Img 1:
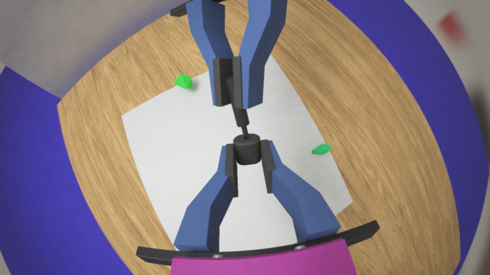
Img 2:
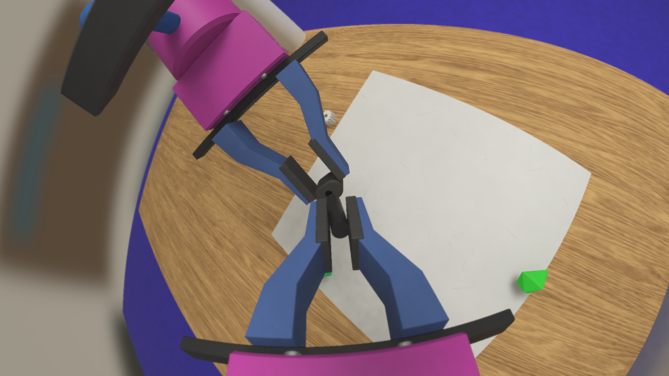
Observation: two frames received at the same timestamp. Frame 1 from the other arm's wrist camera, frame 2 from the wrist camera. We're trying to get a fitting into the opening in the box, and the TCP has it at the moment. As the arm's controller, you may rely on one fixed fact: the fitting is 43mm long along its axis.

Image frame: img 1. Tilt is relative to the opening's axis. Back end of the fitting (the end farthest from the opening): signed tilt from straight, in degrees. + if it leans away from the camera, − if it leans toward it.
5°
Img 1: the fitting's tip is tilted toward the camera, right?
yes
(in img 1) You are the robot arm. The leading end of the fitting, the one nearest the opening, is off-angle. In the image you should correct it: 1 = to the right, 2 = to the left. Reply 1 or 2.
2
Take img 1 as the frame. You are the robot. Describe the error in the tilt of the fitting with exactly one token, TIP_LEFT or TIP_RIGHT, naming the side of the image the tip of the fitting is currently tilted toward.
TIP_RIGHT
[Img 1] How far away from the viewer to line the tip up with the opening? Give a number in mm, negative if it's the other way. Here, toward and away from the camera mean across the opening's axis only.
-2
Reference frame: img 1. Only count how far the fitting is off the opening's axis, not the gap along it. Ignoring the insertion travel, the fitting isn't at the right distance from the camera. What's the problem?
It's too far from the camera.
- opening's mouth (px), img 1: (246, 137)
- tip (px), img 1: (245, 134)
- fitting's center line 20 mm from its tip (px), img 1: (239, 110)
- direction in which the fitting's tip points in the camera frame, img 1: [0.22, 0.85, 0.47]
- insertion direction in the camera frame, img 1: [0.11, 0.83, 0.55]
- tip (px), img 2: (331, 196)
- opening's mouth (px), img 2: (328, 194)
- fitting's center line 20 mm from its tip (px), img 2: (335, 210)
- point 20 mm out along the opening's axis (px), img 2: (327, 207)
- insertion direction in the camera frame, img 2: [0.05, -0.32, 0.95]
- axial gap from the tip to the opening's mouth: 1 mm
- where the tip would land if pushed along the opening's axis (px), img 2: (331, 196)
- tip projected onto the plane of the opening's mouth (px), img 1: (245, 135)
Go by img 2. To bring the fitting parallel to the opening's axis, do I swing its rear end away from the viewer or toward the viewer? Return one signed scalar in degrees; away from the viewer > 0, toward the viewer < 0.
1
